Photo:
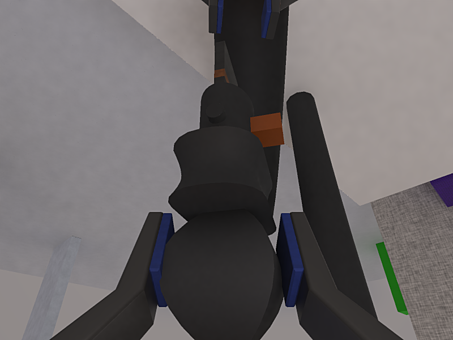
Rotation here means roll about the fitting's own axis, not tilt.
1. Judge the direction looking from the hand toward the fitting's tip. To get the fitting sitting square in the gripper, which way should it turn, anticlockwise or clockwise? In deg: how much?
14 degrees clockwise
